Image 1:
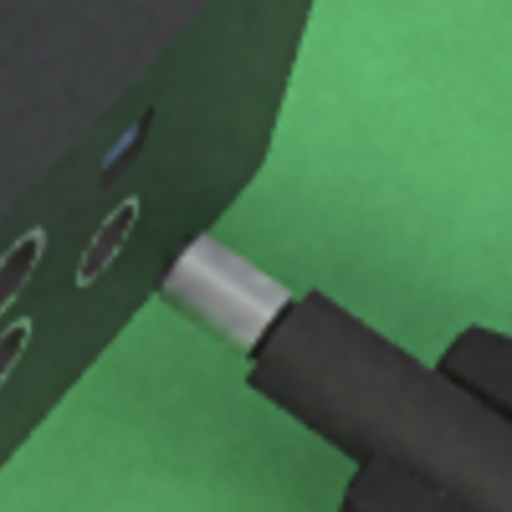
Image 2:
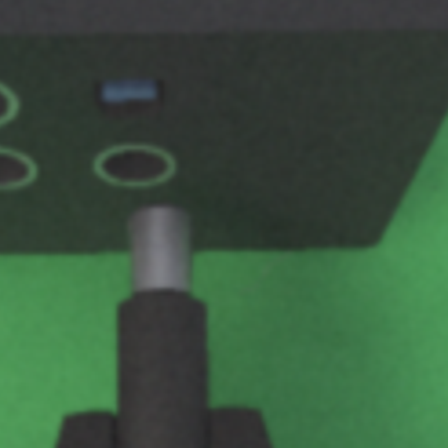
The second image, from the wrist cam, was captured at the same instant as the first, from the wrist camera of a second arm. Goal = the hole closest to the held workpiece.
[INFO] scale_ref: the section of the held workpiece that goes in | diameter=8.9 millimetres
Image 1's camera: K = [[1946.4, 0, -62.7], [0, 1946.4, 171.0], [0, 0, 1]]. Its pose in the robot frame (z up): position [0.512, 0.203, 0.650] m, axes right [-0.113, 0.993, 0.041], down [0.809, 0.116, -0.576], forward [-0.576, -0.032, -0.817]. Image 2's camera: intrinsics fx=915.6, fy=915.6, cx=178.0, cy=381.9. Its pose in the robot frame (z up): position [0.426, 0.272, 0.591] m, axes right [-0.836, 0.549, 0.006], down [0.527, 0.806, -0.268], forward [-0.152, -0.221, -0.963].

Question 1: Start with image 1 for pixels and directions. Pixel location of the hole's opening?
(107, 242)
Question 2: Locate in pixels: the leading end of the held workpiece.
(173, 259)
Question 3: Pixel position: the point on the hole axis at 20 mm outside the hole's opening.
(262, 345)
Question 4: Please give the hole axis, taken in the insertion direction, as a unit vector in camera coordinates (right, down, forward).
[-0.78, -0.53, 0.33]
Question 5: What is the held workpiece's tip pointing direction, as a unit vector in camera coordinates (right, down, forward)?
[-0.78, -0.56, 0.29]
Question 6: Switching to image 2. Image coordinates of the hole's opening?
(134, 166)
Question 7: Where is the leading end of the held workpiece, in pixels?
(160, 211)
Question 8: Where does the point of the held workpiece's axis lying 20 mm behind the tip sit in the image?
(162, 350)
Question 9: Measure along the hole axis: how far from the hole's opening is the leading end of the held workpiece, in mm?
6 mm
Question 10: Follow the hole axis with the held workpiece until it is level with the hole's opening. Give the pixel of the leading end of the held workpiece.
(159, 169)
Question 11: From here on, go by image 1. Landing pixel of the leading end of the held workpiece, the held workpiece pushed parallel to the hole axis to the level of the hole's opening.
(124, 227)
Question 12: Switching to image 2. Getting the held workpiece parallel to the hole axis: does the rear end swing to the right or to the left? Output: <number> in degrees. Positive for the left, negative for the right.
-0.1
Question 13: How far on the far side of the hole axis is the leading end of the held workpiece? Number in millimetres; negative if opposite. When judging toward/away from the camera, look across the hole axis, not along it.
+1
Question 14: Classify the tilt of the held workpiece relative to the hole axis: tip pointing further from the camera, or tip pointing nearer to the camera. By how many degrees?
nearer, 3.4°
